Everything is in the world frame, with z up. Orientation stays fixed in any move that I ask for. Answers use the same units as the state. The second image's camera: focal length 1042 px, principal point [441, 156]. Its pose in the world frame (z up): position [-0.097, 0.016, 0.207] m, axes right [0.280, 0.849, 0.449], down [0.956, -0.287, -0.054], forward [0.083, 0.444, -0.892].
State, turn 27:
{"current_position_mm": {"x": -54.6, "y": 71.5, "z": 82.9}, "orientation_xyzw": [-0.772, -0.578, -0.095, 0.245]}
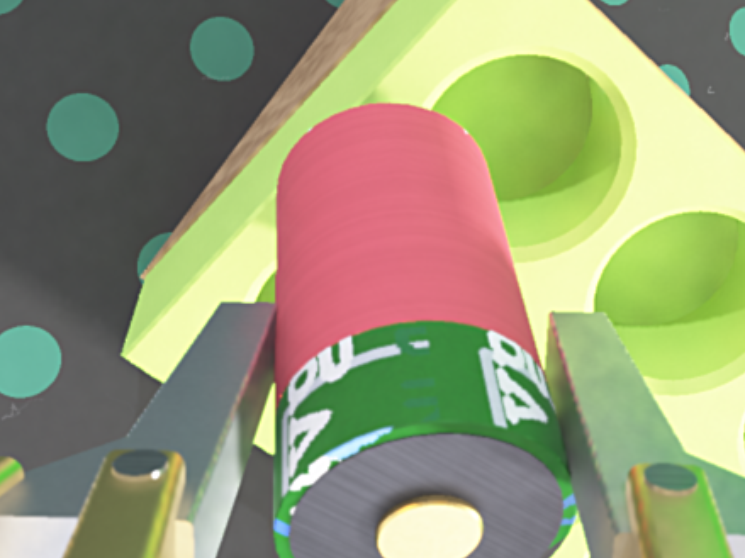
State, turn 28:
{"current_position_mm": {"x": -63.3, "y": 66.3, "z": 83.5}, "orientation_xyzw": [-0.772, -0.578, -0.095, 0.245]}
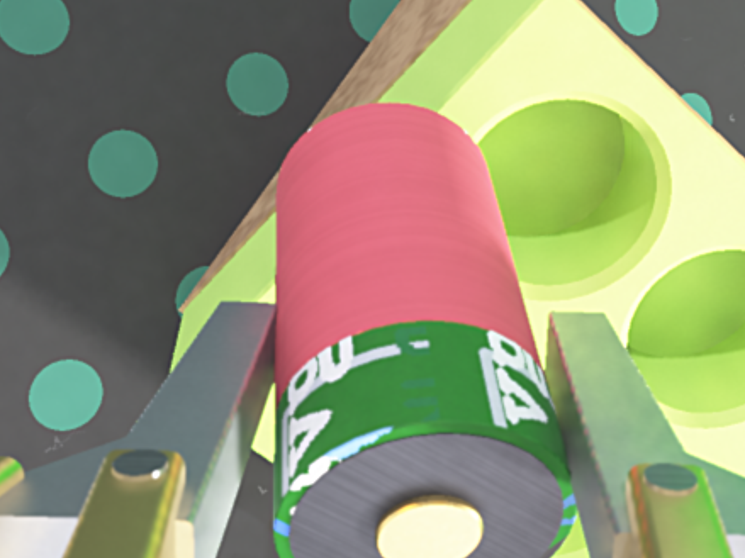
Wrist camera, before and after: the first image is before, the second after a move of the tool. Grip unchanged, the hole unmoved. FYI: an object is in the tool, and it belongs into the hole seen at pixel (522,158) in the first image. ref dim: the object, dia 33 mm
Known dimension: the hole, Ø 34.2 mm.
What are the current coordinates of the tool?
{"x": -63.3, "y": 66.3, "z": 83.5}
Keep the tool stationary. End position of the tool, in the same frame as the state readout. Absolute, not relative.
{"x": -63.3, "y": 66.3, "z": 83.5}
